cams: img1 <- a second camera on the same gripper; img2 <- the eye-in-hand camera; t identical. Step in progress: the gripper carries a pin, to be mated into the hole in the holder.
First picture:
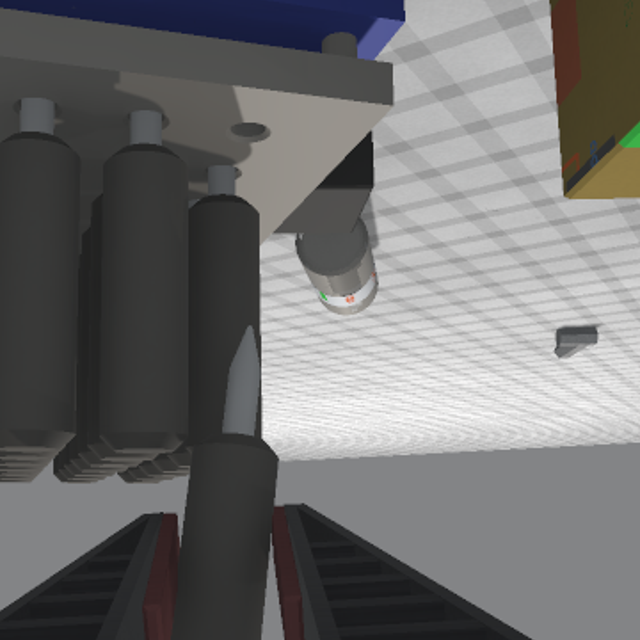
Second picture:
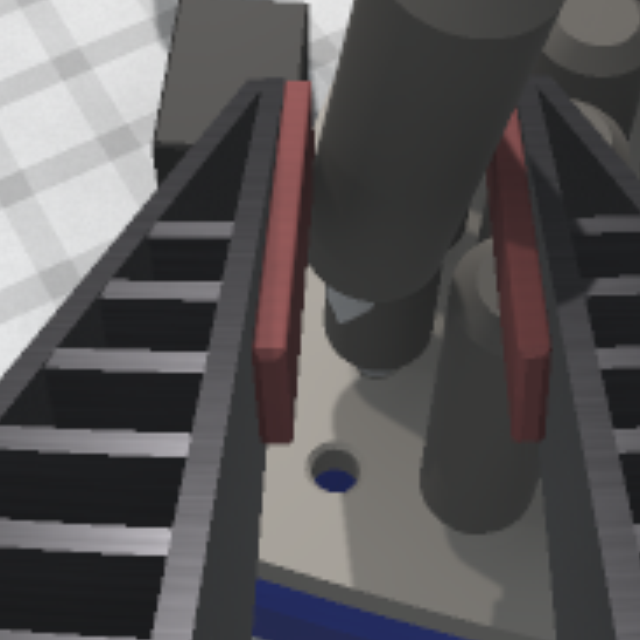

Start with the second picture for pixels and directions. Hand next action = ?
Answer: Swing the pin's tail end 7° left and 8° to the far side, pivoting on its leading end. Move the pin 3 mm to the near side. Then slide it straight in.
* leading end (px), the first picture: [250, 326]
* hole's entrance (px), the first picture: [248, 133]
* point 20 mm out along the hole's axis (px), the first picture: [249, 263]
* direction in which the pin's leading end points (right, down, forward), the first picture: [0.11, -0.95, 0.28]
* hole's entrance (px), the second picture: [335, 468]
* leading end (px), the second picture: [341, 319]
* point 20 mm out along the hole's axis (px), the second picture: [338, 386]
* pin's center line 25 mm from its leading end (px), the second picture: [384, 200]
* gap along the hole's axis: 29 mm
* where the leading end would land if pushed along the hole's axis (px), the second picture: [337, 447]
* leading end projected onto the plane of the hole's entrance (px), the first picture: [247, 140]
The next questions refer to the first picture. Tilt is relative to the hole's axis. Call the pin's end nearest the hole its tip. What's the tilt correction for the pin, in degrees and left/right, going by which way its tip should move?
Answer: 7° left
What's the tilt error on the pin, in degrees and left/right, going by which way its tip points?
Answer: 7° right
